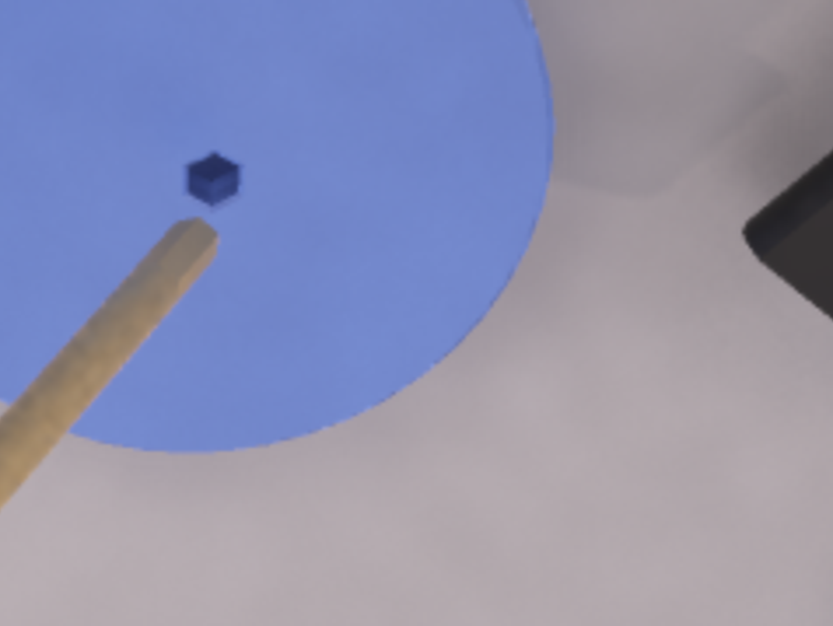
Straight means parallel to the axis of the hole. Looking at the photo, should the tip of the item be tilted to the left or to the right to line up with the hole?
To the left.
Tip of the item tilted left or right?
Right
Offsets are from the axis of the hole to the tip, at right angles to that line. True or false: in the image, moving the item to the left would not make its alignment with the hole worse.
False
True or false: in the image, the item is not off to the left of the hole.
False
